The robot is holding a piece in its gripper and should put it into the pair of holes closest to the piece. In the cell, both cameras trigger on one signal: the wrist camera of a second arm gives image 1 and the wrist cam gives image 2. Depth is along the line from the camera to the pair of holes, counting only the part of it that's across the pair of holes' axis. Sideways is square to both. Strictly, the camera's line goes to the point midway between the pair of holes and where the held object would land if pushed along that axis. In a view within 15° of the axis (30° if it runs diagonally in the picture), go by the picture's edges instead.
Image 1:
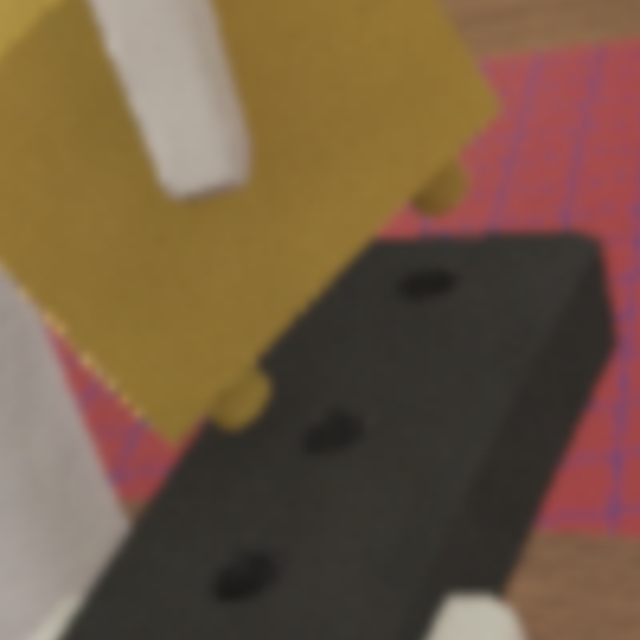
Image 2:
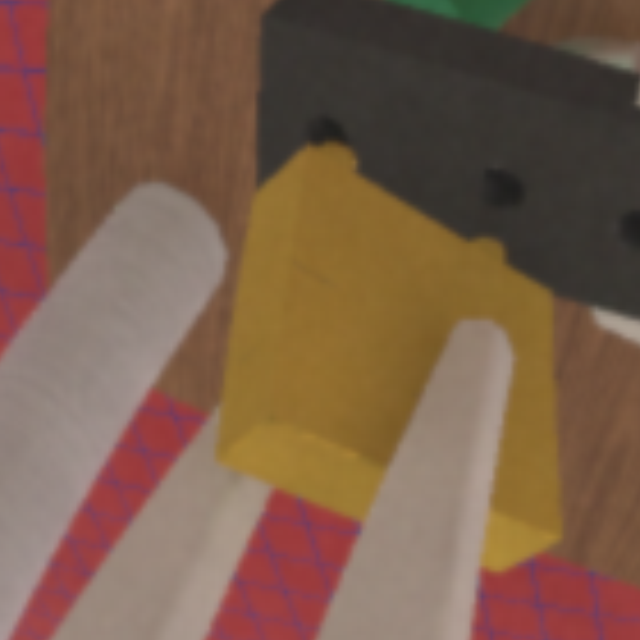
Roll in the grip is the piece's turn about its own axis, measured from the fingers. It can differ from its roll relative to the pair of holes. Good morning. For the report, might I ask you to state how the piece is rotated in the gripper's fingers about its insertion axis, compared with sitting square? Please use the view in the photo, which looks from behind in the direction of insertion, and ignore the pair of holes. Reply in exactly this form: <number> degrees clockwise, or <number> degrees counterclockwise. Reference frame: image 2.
29 degrees counterclockwise
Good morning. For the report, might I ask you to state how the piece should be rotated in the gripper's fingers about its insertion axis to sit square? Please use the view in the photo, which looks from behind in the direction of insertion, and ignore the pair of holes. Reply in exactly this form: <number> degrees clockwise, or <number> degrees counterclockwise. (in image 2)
29 degrees clockwise
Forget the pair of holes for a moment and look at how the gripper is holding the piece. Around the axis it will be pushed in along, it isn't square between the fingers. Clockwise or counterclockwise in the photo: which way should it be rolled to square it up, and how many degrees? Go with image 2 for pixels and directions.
clockwise, 29 degrees
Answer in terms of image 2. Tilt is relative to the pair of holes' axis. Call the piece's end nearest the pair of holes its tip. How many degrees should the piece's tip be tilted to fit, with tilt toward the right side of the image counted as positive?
22°
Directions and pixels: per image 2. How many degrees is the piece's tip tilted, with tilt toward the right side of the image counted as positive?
-22°
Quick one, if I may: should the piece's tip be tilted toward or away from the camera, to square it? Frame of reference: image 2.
Away
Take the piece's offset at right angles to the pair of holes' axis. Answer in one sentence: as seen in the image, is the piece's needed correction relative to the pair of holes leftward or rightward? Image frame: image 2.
Its needed correction is leftward.
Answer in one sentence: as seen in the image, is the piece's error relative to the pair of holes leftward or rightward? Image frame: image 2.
Its error is rightward.
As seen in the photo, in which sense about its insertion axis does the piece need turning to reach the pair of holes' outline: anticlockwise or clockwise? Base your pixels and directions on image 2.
anticlockwise
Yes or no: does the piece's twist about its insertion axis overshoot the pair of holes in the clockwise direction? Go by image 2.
Yes
